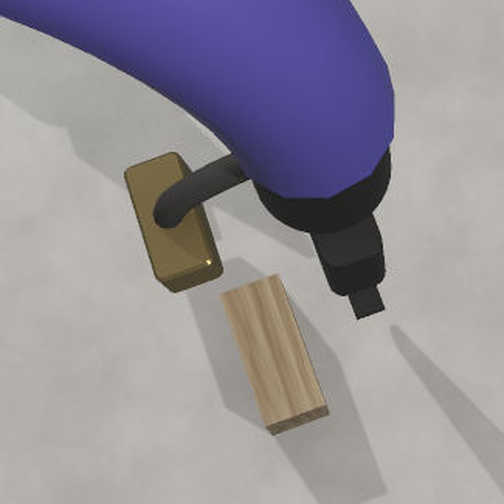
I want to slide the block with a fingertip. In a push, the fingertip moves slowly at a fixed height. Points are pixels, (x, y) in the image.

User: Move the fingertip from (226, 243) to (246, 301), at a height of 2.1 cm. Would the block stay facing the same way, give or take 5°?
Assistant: Yes
